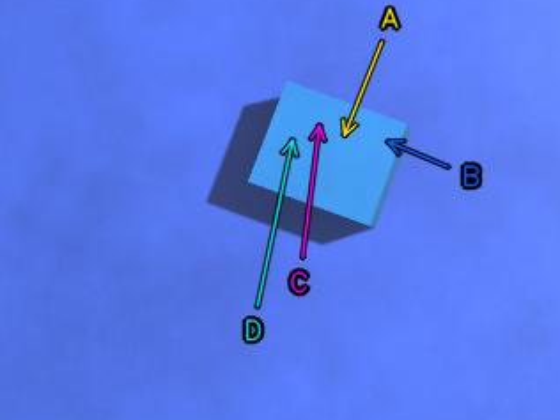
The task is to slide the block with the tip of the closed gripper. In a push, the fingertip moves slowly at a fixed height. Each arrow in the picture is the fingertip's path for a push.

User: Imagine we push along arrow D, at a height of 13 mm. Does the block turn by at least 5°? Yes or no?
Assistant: Yes
